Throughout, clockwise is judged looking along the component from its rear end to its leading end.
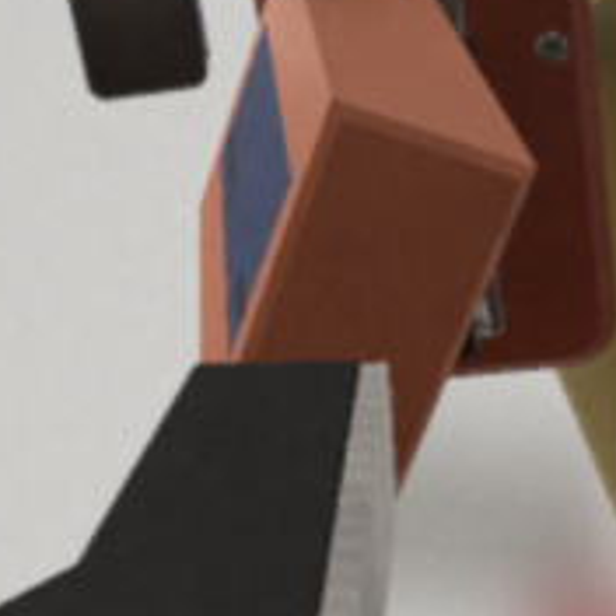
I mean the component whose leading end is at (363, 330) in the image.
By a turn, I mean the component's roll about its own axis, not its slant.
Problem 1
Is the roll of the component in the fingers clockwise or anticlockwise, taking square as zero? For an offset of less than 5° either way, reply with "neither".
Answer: Anticlockwise

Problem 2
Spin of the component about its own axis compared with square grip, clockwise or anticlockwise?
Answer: Anticlockwise
